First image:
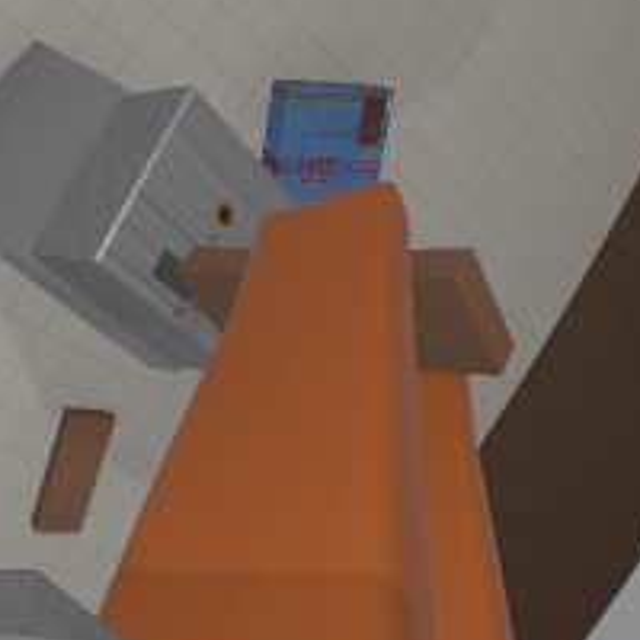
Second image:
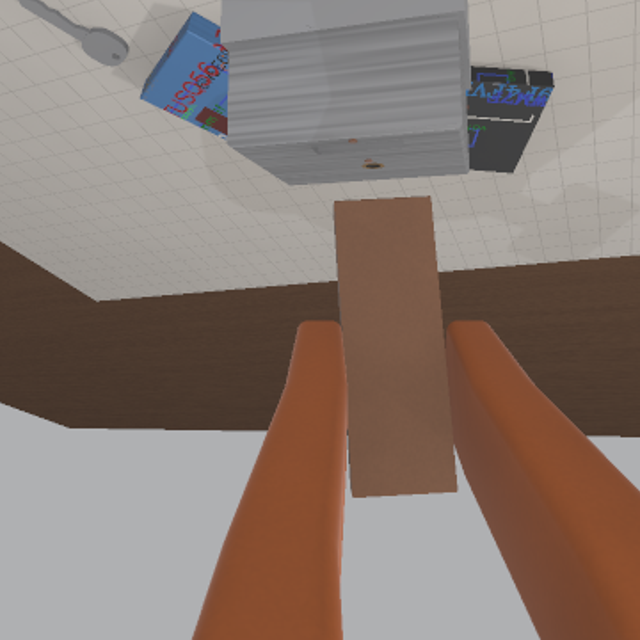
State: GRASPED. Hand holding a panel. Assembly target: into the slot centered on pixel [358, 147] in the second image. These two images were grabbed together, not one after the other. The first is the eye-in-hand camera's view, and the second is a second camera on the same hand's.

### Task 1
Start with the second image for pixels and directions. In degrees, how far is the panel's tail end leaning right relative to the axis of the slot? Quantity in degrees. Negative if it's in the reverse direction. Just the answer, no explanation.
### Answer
3
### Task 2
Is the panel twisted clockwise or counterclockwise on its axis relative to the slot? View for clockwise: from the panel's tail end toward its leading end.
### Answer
Clockwise
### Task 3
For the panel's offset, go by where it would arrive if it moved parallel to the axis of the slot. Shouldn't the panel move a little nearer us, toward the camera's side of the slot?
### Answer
No
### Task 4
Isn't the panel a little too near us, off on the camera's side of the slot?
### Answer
Yes
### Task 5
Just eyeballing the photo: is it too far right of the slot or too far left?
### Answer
It's too far right.
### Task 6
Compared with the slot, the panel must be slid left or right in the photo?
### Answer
Left
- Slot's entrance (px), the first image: (189, 286)
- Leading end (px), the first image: (210, 297)
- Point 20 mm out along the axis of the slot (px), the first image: (258, 294)
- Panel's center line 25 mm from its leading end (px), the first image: (306, 305)
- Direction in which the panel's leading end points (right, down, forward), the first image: [-0.79, 0.09, 0.60]
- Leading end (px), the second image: (380, 201)
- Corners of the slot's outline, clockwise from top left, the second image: (310, 147), (402, 139), (406, 147), (318, 154)
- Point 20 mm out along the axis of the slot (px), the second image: (359, 231)
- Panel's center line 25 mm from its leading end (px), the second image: (389, 315)
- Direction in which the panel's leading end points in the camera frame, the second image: [-0.05, -0.98, 0.18]
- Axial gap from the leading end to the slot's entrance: 14.0 mm
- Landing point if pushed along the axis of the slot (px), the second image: (379, 140)
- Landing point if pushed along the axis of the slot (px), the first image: (163, 291)
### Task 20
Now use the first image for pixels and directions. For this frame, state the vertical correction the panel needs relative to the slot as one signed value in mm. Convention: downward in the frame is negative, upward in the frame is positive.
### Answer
+1.7 mm
